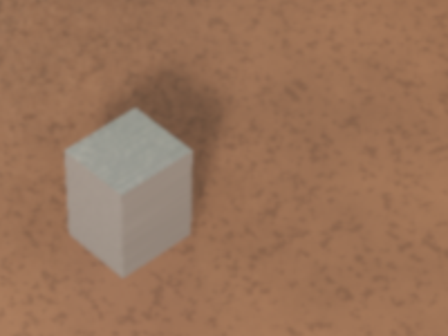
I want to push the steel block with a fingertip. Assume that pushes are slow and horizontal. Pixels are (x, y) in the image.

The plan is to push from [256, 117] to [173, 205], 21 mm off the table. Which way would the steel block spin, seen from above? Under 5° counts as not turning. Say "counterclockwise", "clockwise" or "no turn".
clockwise
